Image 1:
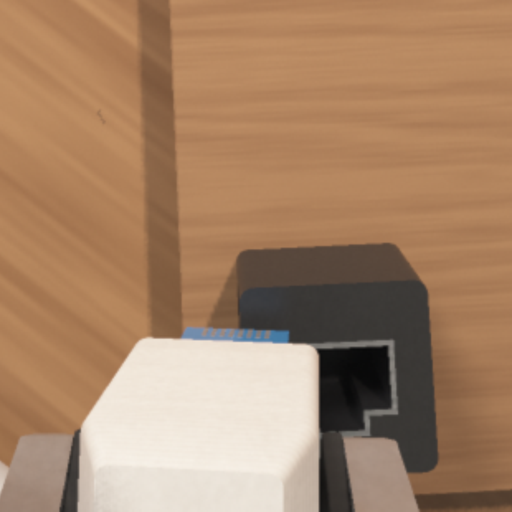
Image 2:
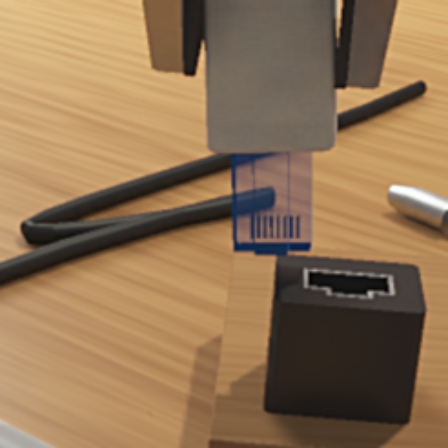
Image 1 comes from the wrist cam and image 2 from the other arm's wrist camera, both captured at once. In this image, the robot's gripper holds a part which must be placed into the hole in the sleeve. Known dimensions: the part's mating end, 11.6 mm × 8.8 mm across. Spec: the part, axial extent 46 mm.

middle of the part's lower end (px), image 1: [237, 359]
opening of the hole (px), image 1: [338, 379]
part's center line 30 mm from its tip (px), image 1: [209, 454]
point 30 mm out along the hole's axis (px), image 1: [379, 508]
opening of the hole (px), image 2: [348, 282]
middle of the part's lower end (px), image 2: [273, 247]
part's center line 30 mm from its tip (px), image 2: [271, 39]
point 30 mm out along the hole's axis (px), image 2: [373, 77]
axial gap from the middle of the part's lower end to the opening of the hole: 3.2 mm
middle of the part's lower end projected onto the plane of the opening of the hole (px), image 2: [271, 267]
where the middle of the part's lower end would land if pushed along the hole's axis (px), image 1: [236, 349]
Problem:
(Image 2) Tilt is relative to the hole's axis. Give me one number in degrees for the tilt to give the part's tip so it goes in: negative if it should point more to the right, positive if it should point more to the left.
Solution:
+6°
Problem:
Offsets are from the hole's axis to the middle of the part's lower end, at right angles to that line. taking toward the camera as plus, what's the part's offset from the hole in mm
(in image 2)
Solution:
-3.4 mm
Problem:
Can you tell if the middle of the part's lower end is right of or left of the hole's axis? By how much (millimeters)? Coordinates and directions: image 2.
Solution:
left, 11.7 mm
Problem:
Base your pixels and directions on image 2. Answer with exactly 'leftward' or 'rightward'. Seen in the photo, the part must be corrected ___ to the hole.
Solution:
rightward
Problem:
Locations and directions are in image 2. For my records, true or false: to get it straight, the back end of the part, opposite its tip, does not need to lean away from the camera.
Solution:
True
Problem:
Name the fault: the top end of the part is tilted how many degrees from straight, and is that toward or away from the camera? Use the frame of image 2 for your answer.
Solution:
5 degrees away from the camera
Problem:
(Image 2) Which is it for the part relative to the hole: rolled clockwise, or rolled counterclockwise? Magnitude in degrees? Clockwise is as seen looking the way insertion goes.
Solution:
clockwise, 3°
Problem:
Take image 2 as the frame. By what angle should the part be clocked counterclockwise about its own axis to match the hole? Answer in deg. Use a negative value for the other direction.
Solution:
3
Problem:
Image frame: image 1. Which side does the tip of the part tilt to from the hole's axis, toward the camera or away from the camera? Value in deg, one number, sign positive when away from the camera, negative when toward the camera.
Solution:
6
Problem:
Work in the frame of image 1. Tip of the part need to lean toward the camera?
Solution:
Yes
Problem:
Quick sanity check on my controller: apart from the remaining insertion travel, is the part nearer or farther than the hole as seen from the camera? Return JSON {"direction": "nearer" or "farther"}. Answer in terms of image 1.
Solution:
{"direction": "nearer"}
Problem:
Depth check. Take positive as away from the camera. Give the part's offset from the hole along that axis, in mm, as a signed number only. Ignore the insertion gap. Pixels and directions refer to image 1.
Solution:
-5.6
